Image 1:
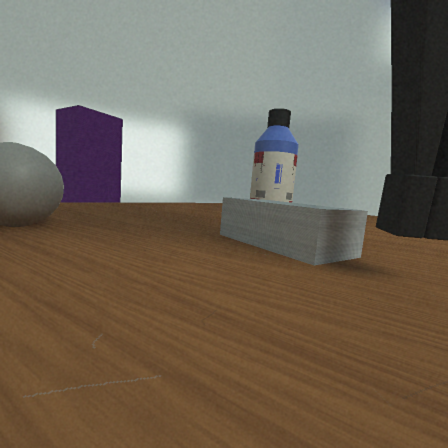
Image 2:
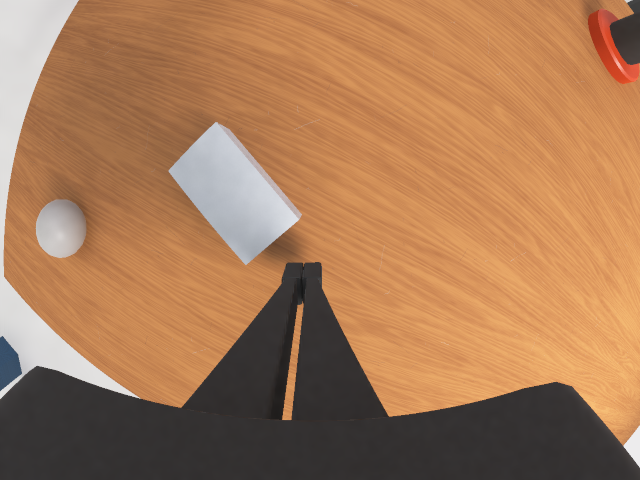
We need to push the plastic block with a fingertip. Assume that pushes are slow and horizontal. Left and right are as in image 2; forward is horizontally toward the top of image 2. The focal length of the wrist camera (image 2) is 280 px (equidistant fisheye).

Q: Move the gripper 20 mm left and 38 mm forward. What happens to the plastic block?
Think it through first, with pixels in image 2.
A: The push goes from (304, 275) to (267, 211).
In image 2, it goes mostly up.
The center of mass is at (235, 192).
The push's line passes right of the center of mass.
Pushing up, right of the center of mass, turns it counterclockwise.
Answer: It slides, and turns counterclockwise by about 10° (seen from above).

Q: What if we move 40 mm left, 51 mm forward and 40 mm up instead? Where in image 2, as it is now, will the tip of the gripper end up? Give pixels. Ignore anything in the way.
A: (207, 191)

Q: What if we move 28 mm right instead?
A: (351, 274)
